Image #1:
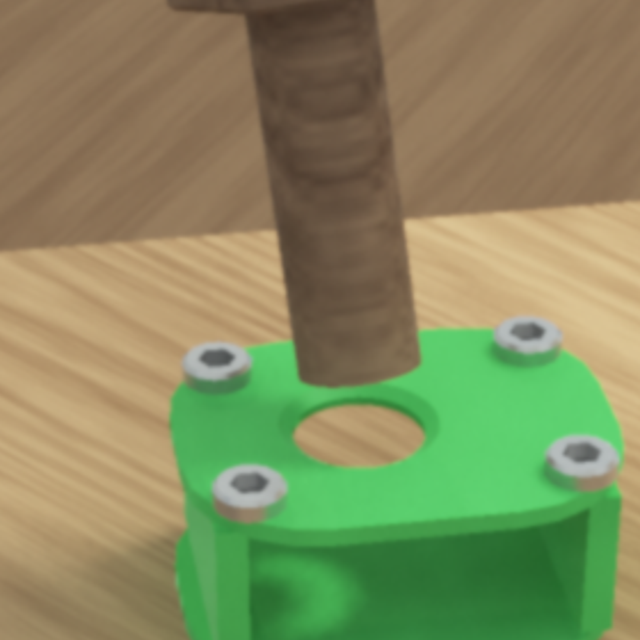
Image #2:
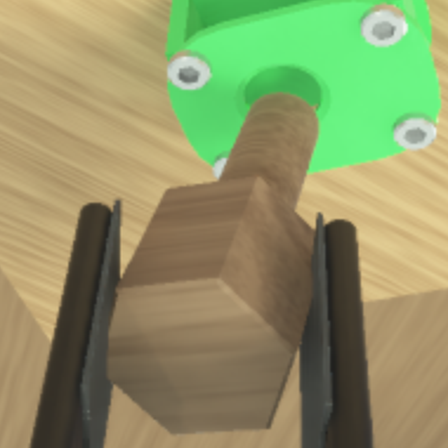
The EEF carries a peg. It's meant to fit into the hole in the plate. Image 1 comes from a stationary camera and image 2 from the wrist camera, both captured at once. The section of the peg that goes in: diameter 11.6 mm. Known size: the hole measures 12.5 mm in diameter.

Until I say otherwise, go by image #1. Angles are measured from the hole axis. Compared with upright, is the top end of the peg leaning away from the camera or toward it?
away
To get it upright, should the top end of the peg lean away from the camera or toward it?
toward
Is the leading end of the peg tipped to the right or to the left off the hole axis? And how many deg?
right, 8°
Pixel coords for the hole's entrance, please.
(359, 423)
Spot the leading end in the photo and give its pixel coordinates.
(359, 368)
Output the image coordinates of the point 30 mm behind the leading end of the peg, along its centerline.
(314, 44)
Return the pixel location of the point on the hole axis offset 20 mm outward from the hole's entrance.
(360, 233)
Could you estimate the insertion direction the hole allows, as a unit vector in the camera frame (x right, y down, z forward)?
[0.00, 0.80, 0.60]
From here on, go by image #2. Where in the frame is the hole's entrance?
(282, 100)
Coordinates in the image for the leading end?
(282, 125)
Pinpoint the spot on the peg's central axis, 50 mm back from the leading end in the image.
(208, 320)
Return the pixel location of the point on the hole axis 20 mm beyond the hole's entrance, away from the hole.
(281, 189)
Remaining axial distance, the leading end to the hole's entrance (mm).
6.0 mm
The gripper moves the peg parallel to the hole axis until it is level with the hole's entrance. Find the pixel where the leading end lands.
(283, 100)
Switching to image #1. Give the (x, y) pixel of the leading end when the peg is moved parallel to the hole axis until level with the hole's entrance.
(359, 423)
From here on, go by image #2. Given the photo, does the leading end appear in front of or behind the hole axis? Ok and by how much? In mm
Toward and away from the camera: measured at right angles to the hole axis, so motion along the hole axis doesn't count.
0.0 mm
